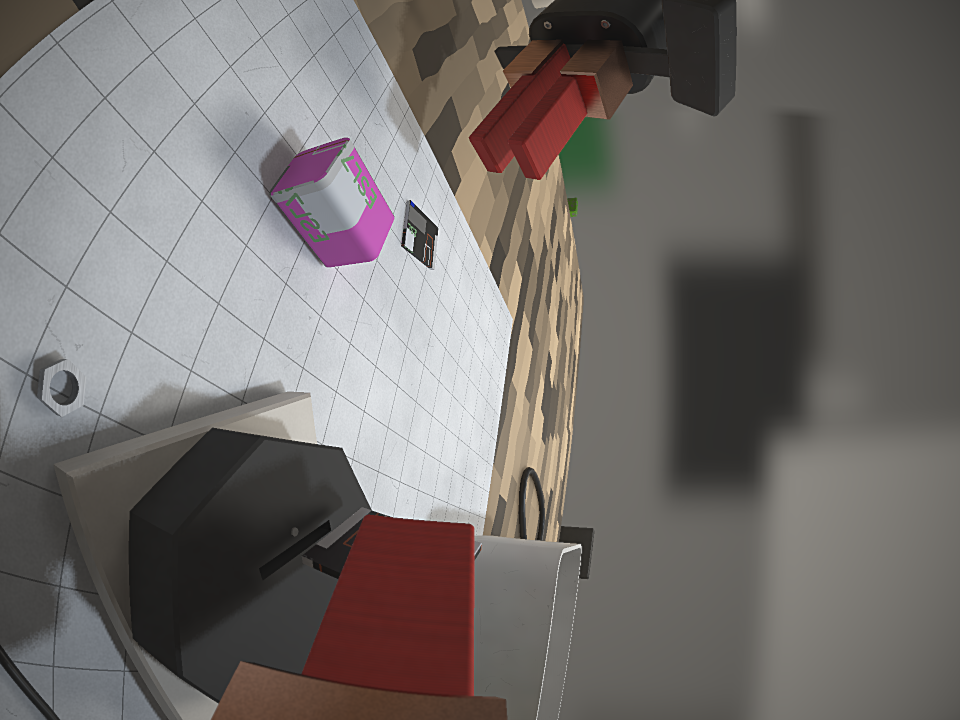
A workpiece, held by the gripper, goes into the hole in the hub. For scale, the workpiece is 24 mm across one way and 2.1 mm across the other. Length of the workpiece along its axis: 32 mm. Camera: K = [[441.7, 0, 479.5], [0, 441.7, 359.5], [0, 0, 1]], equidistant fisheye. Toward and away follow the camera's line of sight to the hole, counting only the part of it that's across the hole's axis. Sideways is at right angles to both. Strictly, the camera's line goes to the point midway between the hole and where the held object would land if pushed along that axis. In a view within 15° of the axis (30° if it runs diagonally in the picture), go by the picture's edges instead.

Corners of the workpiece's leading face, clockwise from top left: [300, 555], [361, 506], [361, 513], [302, 563]
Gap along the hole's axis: 5 mm

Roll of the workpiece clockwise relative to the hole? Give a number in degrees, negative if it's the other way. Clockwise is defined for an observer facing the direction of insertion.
-2.2

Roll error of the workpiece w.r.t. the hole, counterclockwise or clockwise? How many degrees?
Counterclockwise, 2.2°

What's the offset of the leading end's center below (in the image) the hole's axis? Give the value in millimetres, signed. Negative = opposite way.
-6
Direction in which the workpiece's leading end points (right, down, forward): [-0.94, -0.14, 0.31]
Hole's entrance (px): [298, 548]

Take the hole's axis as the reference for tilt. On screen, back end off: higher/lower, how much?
Lower, 6.5°

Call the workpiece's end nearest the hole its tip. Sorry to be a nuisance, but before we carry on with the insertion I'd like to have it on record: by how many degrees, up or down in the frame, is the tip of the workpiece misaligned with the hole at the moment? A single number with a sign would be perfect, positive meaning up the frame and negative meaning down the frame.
+6.5°

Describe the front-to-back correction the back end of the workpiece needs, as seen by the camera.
Leaning toward the camera

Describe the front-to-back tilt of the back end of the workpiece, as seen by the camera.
Leaning away from the camera
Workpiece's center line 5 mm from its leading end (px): [351, 540]
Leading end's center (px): [333, 533]

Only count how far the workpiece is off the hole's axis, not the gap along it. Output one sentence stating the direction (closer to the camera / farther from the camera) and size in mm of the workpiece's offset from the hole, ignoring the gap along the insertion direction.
The workpiece is 5 mm farther from the camera.
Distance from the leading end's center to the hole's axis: 8 mm
